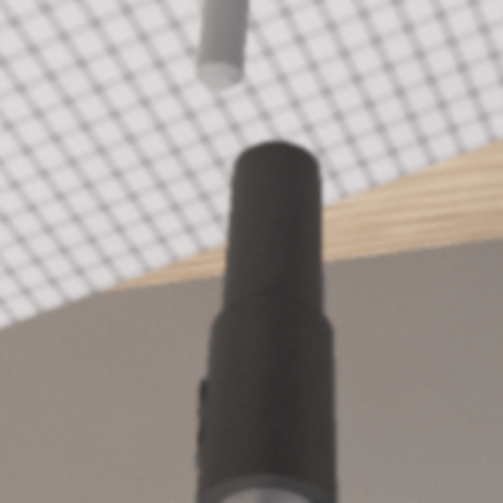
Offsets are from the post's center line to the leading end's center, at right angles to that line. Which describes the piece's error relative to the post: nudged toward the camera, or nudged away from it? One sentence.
It's nudged away from the camera.
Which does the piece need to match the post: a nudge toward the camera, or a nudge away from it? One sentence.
It needs a nudge toward the camera.
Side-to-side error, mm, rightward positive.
7 mm
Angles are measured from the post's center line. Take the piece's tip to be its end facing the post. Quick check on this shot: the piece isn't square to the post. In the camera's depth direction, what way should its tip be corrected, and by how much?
Toward the camera, 21°
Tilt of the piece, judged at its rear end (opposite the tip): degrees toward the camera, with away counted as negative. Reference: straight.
21°
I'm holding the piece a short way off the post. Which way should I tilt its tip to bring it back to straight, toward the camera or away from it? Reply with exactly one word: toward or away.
toward
